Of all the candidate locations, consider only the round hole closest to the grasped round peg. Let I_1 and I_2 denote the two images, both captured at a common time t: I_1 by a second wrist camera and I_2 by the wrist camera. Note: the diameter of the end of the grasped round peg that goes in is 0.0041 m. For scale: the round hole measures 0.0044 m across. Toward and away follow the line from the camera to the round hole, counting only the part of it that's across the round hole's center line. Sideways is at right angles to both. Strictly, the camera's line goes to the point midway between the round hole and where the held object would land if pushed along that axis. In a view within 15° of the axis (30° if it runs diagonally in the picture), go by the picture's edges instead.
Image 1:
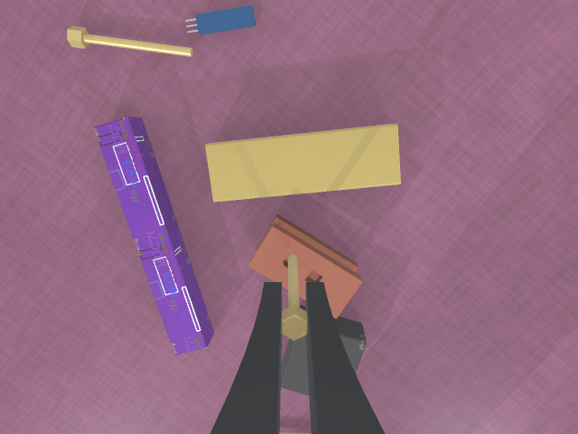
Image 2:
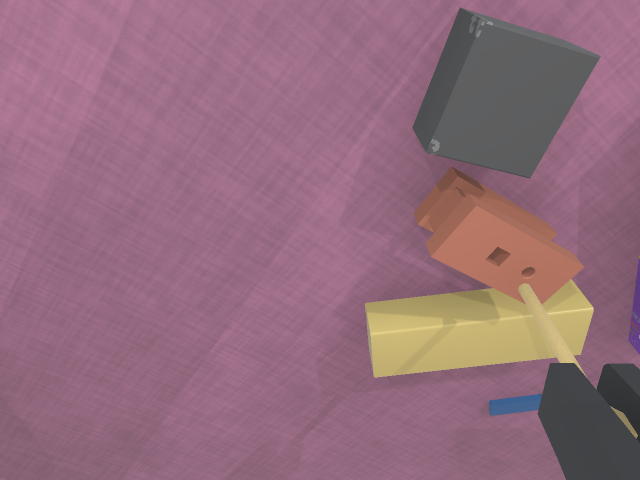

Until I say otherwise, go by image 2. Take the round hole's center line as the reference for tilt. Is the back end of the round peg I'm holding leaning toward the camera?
Yes.

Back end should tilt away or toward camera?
away

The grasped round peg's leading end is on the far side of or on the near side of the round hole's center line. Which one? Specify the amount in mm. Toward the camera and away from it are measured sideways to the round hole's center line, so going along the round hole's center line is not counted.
1.3 mm to the far side

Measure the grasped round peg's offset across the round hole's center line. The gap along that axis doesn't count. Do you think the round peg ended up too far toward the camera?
No

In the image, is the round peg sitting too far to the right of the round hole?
No

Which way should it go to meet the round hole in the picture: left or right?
Right
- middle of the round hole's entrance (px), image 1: [288, 262]
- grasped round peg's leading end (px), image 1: [292, 258]
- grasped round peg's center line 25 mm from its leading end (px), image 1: [293, 282]
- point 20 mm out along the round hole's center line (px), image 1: [285, 277]
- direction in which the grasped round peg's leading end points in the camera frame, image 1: [0.00, -0.28, 0.96]
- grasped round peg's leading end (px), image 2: [524, 288]
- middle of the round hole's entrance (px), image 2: [528, 273]
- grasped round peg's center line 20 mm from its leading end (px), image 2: [547, 327]
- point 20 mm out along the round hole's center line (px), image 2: [555, 313]
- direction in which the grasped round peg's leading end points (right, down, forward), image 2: [0.02, -0.51, 0.86]
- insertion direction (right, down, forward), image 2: [-0.04, -0.57, 0.82]
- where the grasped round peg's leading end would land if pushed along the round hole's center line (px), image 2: [519, 280]
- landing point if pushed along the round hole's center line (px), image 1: [293, 256]

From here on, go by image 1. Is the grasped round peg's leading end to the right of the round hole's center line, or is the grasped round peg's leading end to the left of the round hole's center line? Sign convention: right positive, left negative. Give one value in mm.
1.8

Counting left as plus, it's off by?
-1.8 mm
